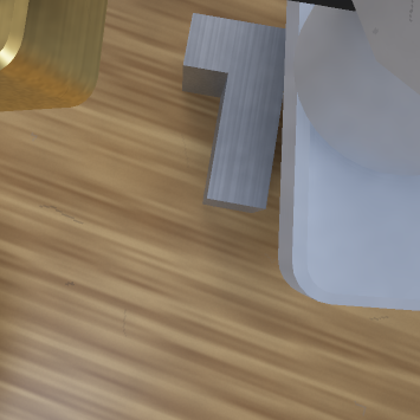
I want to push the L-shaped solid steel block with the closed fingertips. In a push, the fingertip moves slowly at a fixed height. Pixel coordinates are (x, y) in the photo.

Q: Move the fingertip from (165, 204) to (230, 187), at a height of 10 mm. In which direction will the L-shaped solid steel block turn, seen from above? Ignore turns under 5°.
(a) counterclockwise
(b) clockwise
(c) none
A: a
